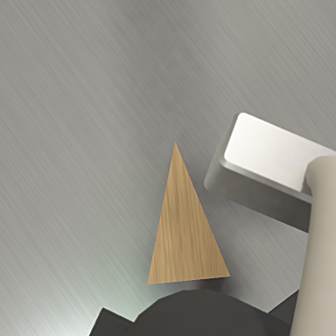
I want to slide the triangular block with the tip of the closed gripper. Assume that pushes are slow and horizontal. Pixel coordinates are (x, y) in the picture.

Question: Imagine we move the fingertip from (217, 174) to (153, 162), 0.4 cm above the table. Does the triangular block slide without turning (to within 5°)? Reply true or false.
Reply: false
